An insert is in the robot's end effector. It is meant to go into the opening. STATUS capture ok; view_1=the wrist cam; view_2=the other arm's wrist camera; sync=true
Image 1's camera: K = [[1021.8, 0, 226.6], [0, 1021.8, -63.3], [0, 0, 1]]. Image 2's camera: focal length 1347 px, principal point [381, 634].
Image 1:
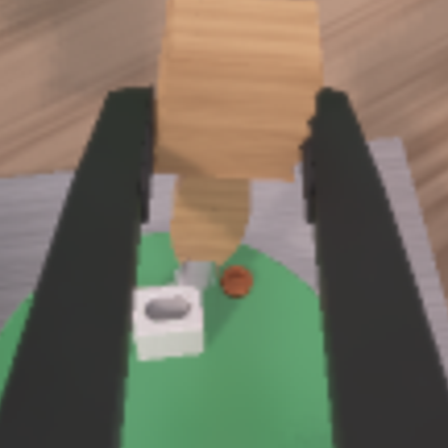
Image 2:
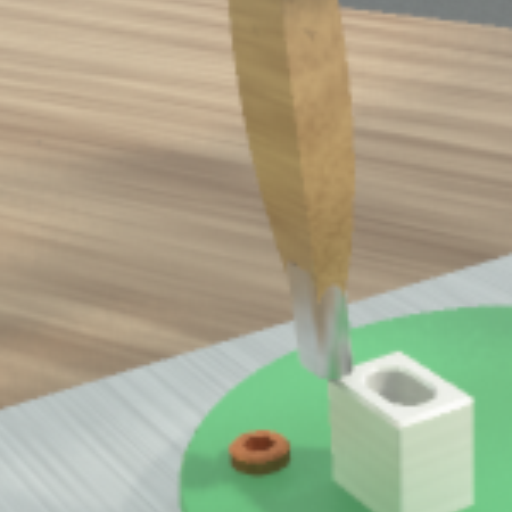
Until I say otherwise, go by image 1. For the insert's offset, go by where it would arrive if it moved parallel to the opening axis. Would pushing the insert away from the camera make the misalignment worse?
Yes

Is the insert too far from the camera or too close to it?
Too far from the camera, by 4.1 mm.

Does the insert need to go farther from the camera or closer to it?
Closer to the camera, by 4.1 mm.

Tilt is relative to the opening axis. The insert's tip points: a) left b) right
a

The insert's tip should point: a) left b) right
b

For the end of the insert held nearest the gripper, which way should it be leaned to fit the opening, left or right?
left

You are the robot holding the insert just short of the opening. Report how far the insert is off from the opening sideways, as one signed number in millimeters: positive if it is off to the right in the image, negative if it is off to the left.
+5.0 mm

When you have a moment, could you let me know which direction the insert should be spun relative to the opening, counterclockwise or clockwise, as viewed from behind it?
Counterclockwise

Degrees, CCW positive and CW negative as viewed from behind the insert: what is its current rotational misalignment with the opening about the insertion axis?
-7°

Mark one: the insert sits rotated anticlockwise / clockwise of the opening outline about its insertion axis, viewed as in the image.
clockwise
